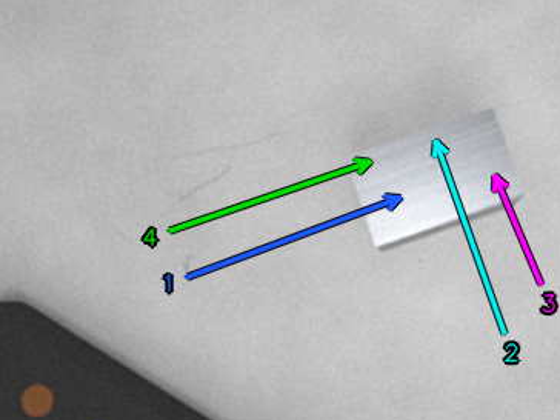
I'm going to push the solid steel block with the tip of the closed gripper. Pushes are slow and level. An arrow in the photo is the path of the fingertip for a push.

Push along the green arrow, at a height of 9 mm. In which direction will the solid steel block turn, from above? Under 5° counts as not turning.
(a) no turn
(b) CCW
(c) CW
c
